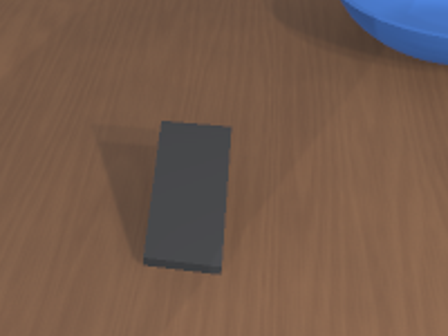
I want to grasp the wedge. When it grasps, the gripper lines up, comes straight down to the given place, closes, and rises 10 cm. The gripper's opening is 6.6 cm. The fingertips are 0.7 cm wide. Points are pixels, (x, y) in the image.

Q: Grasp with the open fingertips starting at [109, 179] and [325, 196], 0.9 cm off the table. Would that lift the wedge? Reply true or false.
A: true
